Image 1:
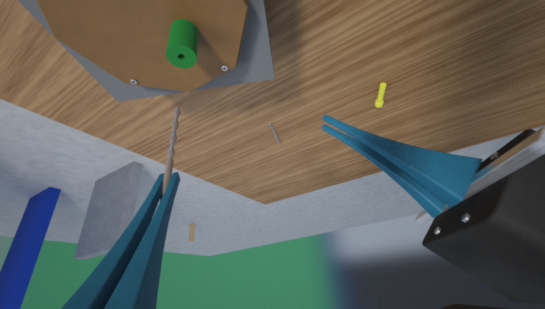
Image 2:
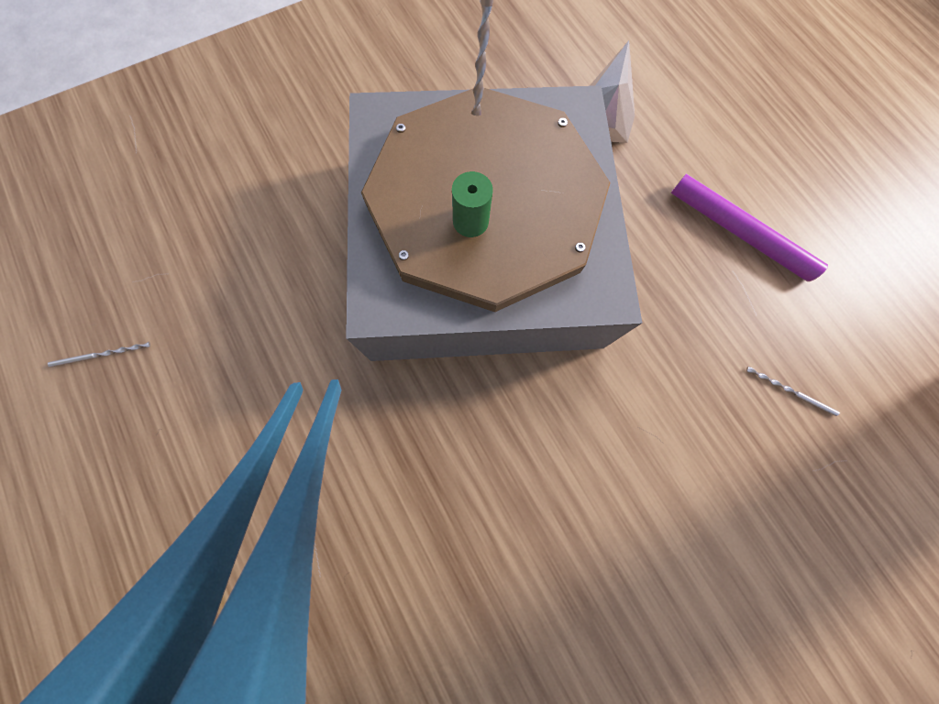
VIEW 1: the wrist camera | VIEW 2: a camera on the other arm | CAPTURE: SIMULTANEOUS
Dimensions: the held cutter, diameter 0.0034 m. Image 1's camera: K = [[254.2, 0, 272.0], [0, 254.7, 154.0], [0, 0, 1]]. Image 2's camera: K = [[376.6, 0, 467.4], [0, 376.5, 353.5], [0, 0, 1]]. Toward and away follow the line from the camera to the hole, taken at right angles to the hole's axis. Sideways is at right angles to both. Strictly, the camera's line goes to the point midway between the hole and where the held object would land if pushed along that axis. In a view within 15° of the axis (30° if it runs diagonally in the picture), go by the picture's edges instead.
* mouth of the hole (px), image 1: [181, 57]
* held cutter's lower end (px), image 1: [178, 108]
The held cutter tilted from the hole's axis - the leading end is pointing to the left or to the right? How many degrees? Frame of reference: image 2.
left, 2°
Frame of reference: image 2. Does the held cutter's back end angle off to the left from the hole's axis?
no
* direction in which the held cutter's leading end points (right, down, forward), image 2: [-0.06, 0.23, 0.97]
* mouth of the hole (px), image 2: [472, 189]
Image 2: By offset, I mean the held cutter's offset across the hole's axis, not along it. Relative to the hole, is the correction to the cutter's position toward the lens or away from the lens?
Away from the lens
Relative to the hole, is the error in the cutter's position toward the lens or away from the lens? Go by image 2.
Toward the lens
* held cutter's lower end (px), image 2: [475, 113]
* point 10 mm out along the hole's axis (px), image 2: [473, 173]
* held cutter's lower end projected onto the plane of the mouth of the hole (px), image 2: [472, 192]
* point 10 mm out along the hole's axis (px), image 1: [180, 68]
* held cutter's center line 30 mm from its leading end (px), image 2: [485, 15]
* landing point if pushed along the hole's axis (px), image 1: [184, 56]
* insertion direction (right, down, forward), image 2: [-0.02, 0.23, 0.97]
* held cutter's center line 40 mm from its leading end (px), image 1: [168, 172]
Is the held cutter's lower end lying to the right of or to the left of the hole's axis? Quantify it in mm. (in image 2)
0.0 mm
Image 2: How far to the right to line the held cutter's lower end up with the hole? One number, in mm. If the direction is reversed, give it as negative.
0.0
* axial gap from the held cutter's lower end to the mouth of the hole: 41.2 mm
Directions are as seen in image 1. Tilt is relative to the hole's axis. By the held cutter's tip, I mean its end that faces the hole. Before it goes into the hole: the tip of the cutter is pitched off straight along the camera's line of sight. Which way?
Away from the lens
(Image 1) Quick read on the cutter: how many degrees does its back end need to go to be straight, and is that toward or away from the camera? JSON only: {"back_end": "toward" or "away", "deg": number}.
{"back_end": "away", "deg": 2}
